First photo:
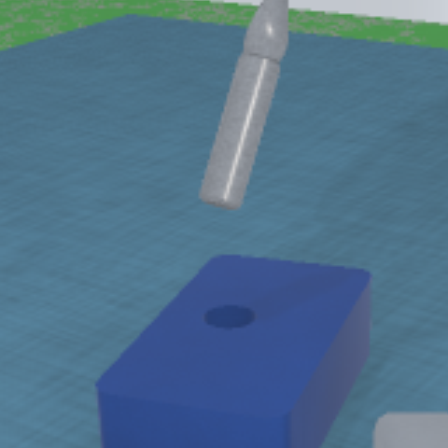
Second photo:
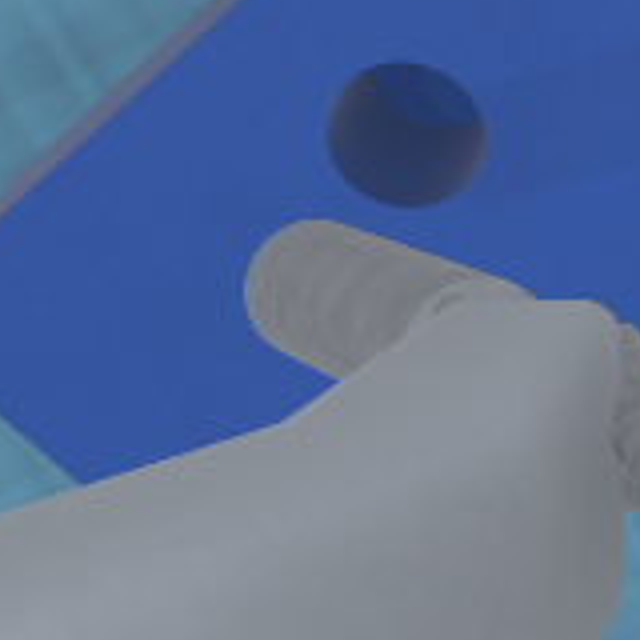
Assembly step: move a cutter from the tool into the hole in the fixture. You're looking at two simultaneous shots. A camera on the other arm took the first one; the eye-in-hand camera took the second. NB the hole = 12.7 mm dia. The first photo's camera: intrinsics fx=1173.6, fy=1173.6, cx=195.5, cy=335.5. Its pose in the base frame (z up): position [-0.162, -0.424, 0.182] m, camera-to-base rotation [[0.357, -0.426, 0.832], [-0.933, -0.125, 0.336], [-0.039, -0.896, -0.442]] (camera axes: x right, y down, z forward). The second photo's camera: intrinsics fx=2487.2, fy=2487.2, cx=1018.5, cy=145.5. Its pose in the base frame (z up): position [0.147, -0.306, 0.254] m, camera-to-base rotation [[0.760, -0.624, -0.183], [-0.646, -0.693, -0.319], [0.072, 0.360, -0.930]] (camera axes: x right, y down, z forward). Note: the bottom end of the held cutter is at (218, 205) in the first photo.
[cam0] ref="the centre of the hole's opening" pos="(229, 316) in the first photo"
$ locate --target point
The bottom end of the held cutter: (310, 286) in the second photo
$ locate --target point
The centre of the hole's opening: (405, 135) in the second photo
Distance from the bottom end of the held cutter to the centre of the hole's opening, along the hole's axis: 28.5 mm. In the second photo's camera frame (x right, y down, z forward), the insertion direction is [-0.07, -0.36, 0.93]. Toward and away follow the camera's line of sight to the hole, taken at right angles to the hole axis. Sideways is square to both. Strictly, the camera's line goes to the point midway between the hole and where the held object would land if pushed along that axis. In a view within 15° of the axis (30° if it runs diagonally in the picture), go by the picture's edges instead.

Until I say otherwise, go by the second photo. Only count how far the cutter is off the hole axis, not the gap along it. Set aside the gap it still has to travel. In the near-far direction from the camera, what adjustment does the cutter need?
Move it nearer the camera.
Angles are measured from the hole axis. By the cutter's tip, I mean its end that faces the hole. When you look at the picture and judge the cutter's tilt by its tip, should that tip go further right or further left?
The tip should go further right.
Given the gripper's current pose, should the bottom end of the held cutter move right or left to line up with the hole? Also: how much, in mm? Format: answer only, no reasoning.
Right, 1.8 mm
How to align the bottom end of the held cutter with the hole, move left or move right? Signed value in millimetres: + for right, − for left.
1.8
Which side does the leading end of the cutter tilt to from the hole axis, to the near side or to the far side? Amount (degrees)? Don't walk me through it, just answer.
Far side, 26 degrees
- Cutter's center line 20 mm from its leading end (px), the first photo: (243, 119)
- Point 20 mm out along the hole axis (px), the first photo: (227, 237)
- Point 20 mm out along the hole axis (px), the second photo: (362, 232)
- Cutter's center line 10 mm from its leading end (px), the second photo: (354, 305)
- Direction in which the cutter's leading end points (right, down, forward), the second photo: [-0.54, -0.08, 0.84]
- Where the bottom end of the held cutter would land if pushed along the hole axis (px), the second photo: (377, 141)
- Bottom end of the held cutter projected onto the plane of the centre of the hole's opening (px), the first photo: (222, 319)
